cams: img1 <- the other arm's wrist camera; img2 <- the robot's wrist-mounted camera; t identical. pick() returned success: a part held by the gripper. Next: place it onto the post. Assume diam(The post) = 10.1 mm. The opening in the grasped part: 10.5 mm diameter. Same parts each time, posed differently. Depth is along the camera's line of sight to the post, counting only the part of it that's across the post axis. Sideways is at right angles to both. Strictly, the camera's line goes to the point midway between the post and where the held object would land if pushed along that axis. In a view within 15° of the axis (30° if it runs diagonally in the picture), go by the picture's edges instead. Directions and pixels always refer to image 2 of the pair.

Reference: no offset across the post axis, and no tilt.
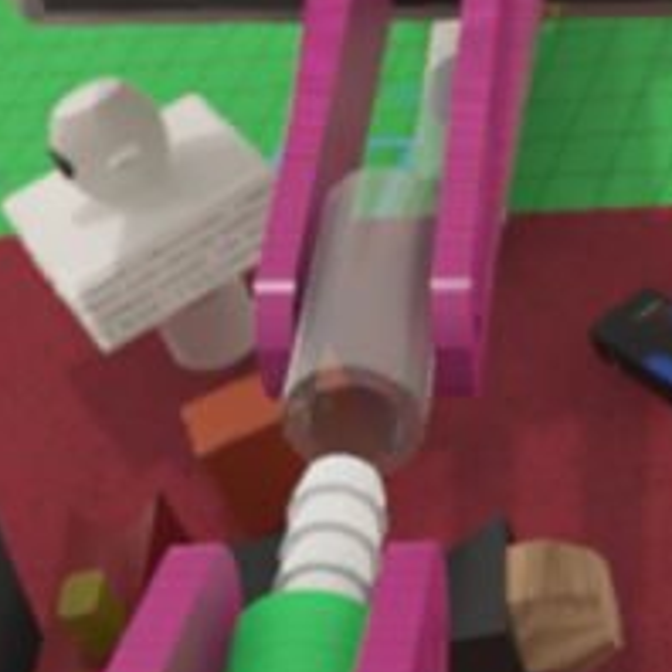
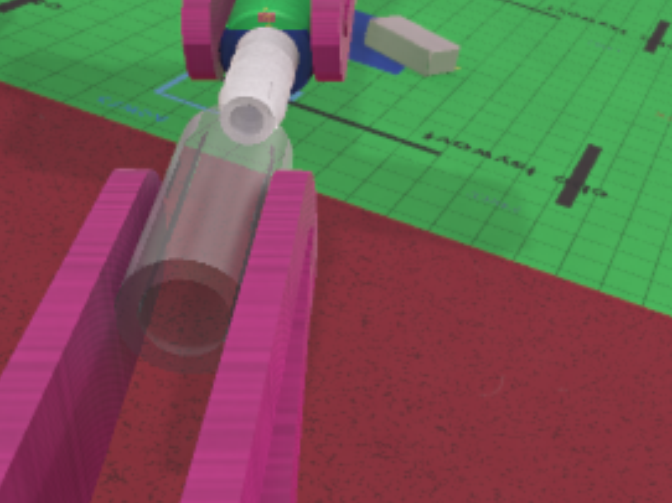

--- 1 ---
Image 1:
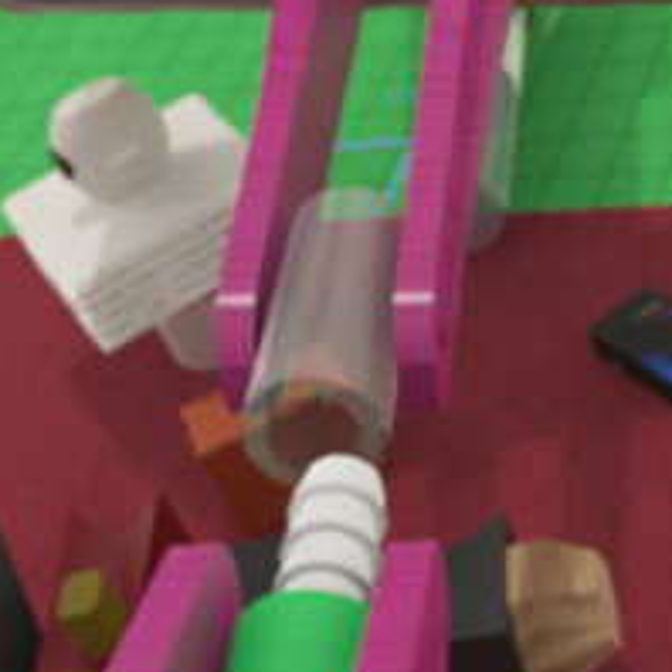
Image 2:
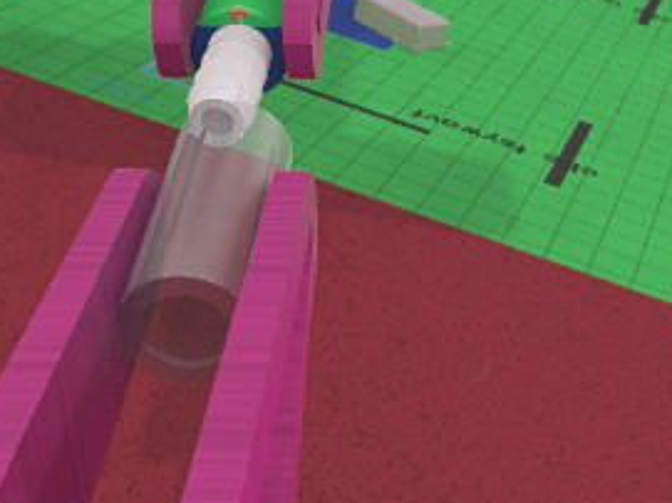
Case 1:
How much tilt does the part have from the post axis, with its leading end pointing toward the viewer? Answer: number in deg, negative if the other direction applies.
2

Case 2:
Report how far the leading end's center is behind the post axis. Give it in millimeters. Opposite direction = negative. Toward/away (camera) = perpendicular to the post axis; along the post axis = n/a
-1.5

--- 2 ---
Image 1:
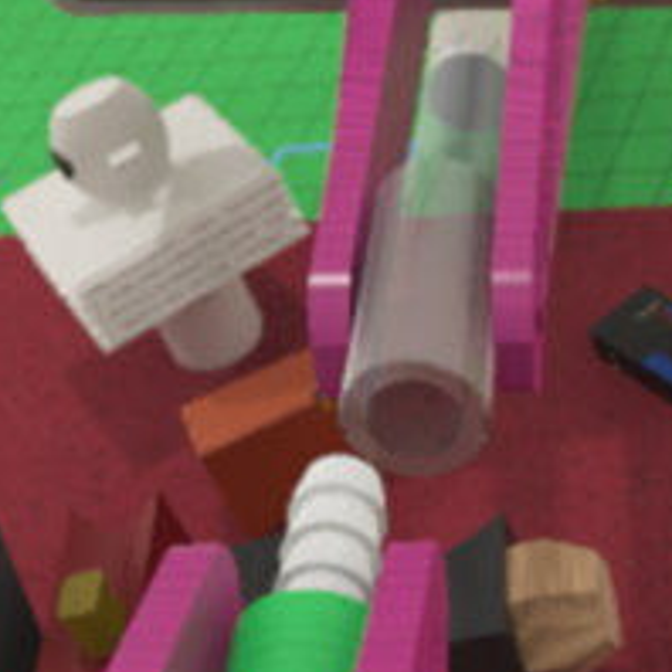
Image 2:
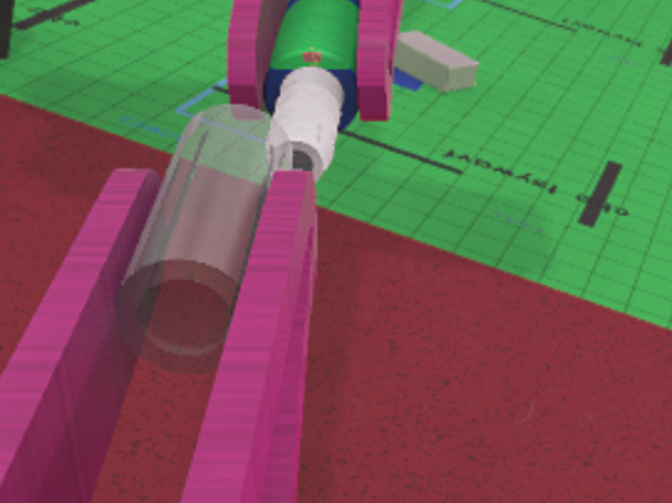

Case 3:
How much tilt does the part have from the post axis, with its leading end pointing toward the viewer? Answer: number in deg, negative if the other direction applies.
0

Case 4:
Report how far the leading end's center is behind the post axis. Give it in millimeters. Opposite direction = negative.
-2.0

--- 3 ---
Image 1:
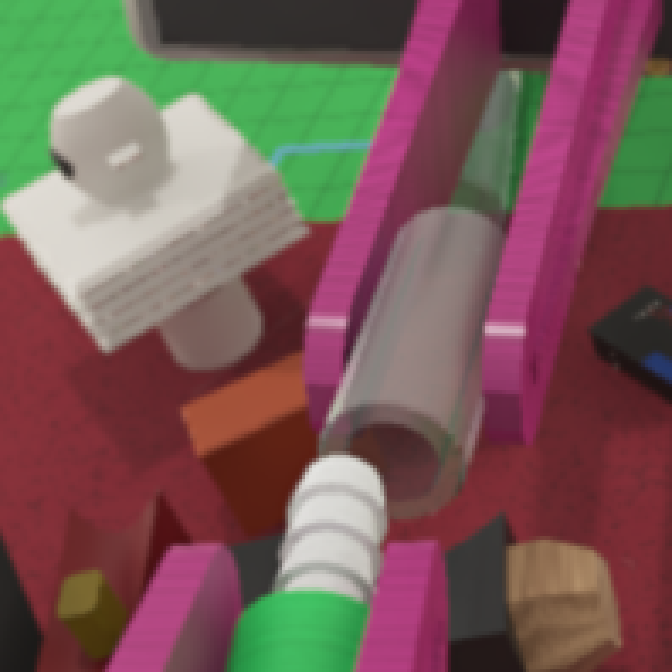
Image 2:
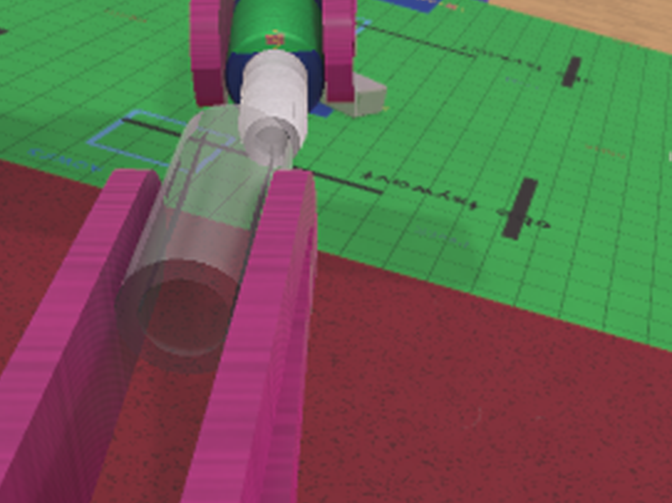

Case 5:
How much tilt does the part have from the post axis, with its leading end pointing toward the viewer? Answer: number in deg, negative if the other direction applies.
3

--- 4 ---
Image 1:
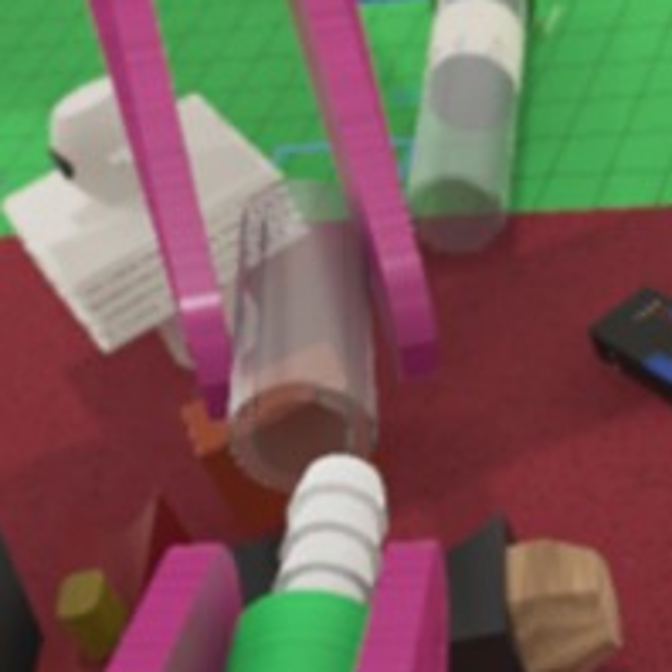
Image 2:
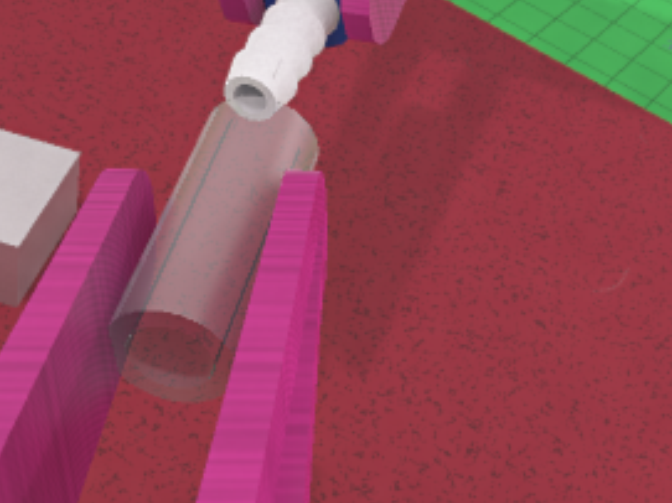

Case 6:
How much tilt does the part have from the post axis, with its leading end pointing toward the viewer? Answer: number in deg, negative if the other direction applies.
-4
